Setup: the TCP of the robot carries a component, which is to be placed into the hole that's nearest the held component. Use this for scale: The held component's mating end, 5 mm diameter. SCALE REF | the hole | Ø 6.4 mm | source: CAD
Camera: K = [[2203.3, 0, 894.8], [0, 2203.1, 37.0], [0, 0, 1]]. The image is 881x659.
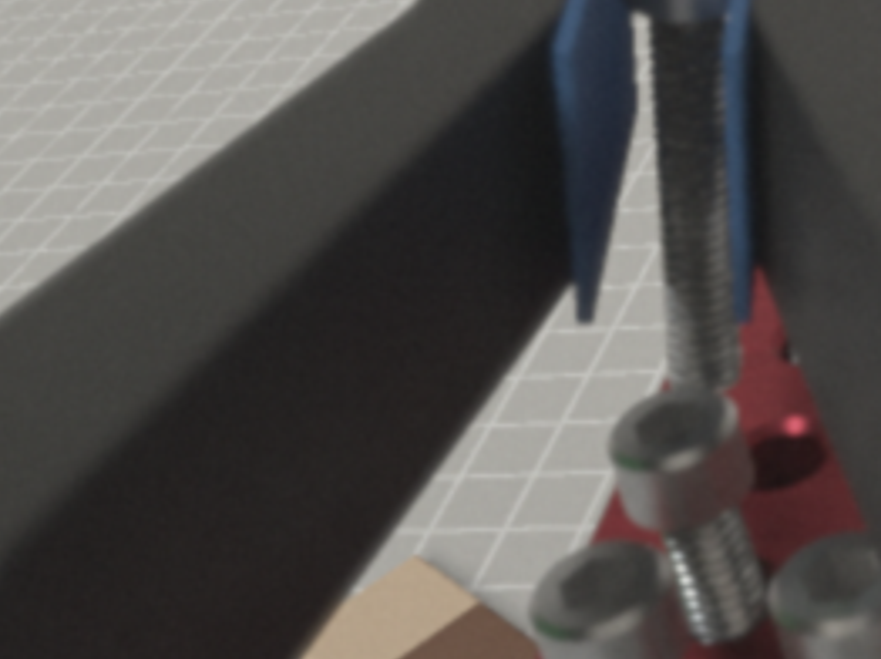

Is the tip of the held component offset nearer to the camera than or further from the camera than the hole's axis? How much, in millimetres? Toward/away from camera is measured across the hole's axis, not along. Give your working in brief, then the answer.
Tip at (704, 376), hole at (777, 454)
Gap along the axis ≈ 4.9 mm
Pushed straight in, it lands at (722, 435)
Its miss has a component of 35.0 px further from the camera
Scale that way ≈ 8.83 px/mm
Offset = 35.0 / 8.83 = 4.0 mm
Final answer: 4.0 mm further
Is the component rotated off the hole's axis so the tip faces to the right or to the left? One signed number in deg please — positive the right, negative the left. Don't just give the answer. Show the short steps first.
Tip at (704, 376)
20 mm back along its center line: (691, 110)
If it were straight, that would be at (624, 115)
The difference has a component of 65.6 px to the right
At about 16.31 px/mm, that's 65.6 / 16.31 = 4.0 mm
Its tail end leans asin(4.0 / 20) = 12° that way, so its tip points to the left
Final answer: -12
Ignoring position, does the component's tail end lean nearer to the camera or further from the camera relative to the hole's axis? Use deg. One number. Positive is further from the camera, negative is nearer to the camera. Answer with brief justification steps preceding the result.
If it were straight, the component would be seen about 57° from end-on
It's seen about 54° from end-on
Its tail end leans 57 - 54 = 3° nearer to the camera, so its tip points further from the camera
Final answer: -3
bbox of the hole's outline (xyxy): [730, 424, 824, 486]
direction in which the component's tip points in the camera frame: [0.00, 0.89, 0.46]
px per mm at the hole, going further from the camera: 9.0
